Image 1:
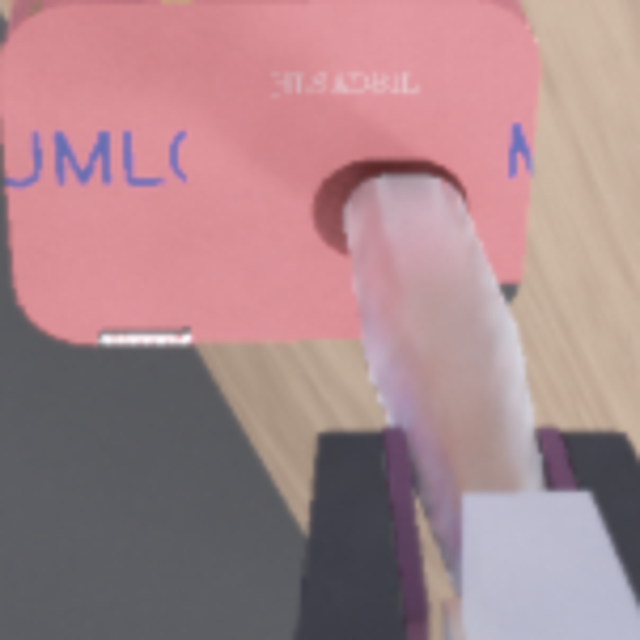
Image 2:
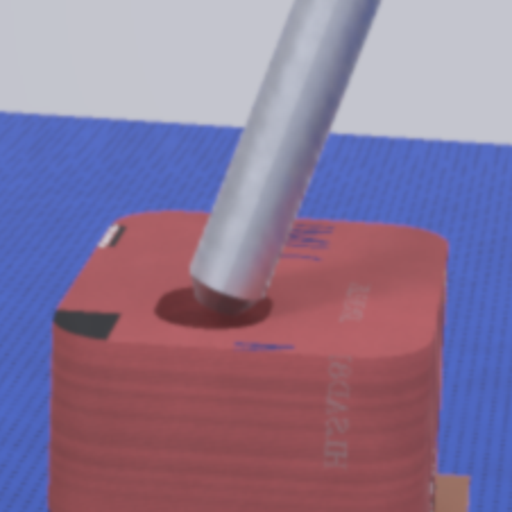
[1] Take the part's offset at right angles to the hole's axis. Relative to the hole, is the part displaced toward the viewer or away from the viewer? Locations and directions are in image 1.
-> Toward the viewer
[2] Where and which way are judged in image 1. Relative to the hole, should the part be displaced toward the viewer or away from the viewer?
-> Away from the viewer
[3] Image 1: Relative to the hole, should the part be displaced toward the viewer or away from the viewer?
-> Away from the viewer
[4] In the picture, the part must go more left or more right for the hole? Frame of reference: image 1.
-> More left
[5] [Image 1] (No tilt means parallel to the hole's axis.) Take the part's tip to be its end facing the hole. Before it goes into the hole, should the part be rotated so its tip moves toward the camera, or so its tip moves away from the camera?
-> It should be rotated so its tip moves toward the camera.
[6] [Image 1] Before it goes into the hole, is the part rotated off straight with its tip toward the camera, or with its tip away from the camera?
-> It's rotated with its tip away from the camera.
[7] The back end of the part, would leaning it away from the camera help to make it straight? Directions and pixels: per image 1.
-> Yes
